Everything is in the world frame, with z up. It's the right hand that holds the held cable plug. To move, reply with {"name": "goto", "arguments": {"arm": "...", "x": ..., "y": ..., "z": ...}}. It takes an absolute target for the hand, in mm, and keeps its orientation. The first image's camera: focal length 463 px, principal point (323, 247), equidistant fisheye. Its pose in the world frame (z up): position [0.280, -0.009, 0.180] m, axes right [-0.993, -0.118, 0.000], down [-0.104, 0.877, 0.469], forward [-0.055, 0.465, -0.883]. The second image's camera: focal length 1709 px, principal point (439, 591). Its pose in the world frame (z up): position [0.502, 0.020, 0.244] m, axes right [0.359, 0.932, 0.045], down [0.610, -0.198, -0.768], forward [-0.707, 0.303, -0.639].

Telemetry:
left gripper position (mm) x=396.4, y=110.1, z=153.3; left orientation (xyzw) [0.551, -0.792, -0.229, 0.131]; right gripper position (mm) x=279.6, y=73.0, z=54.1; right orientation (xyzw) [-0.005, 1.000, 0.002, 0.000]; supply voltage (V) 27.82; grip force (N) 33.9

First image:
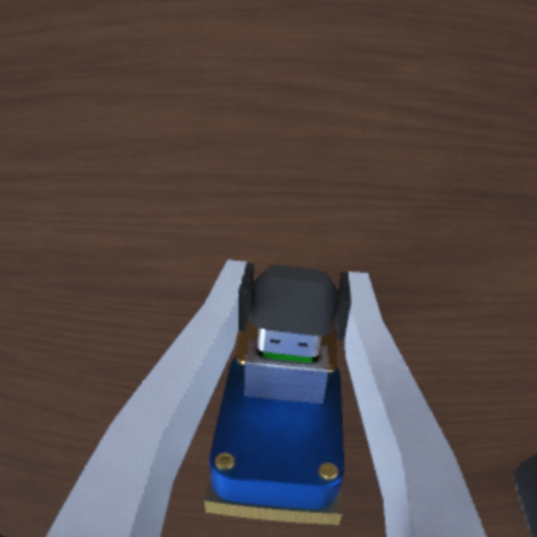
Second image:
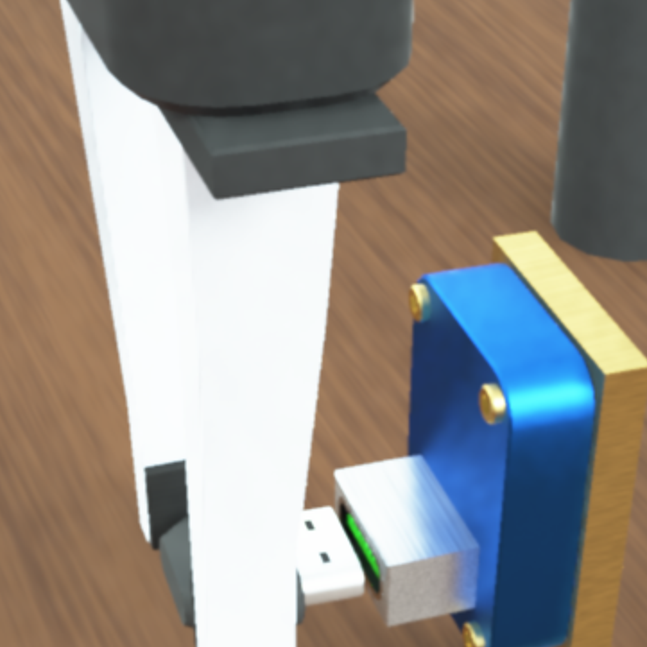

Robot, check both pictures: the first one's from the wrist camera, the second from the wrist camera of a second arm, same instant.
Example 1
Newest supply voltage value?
27.82 V

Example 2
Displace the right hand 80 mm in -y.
{"name": "goto", "arguments": {"arm": "right", "x": 279.6, "y": -7.0, "z": 54.1}}
